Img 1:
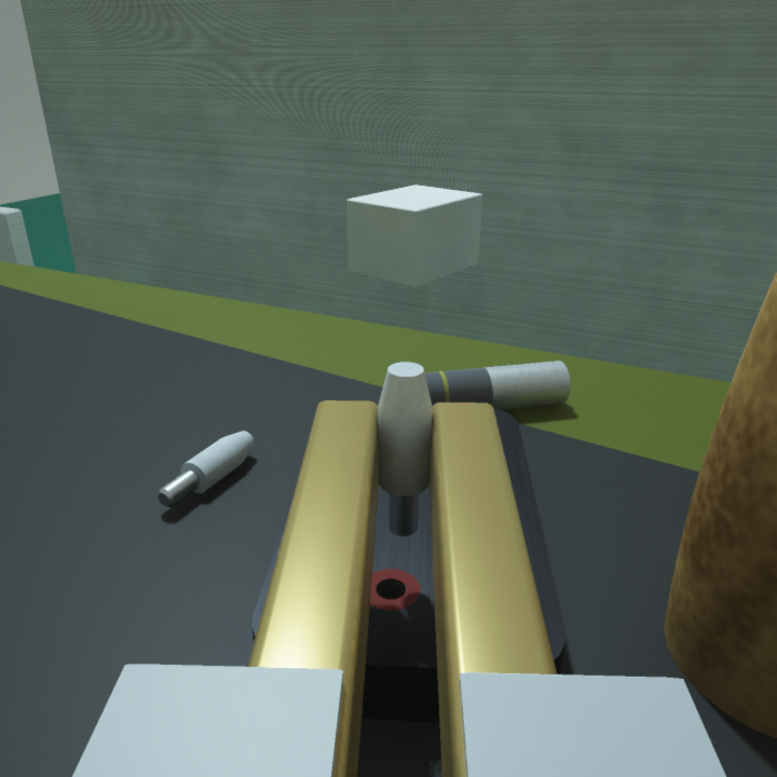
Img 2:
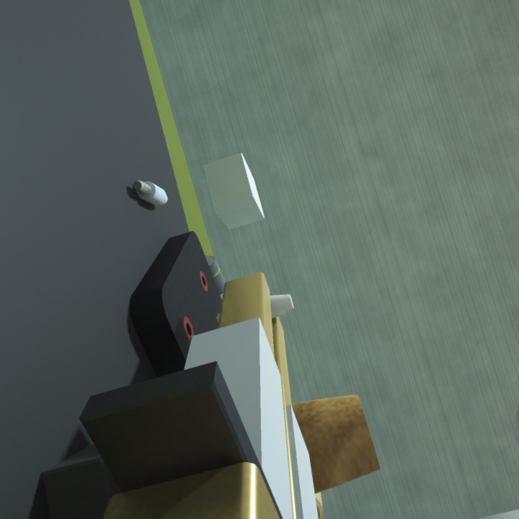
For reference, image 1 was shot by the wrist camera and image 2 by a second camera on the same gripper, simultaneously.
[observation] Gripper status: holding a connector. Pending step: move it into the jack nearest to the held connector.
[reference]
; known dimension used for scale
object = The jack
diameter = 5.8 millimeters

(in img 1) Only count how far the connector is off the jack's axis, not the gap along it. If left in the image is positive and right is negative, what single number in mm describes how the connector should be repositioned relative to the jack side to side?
+2 mm

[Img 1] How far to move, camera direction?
3 mm toward the camera.
